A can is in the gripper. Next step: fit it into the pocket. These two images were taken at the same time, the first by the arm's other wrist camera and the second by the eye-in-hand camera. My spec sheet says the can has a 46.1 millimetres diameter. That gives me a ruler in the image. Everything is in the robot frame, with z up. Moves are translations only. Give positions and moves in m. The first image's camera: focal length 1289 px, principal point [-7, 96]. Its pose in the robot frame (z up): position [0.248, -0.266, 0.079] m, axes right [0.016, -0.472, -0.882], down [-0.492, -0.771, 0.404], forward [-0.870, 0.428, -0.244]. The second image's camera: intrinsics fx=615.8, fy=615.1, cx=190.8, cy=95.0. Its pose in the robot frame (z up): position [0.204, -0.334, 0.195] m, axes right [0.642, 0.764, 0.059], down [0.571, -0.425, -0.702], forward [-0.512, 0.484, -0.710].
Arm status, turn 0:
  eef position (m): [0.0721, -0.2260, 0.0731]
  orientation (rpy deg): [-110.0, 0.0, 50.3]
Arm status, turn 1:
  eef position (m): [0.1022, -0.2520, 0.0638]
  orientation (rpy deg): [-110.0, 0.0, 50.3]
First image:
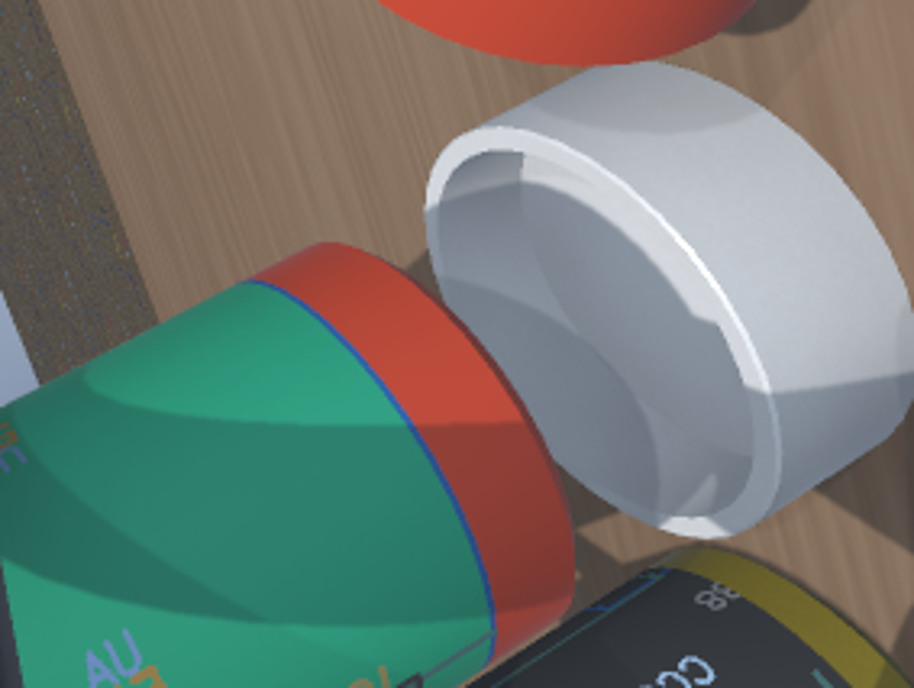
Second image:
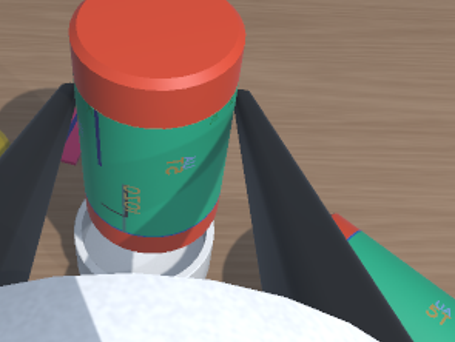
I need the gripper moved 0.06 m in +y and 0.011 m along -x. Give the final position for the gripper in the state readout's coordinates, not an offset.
[0.0912, -0.1920, 0.0638]
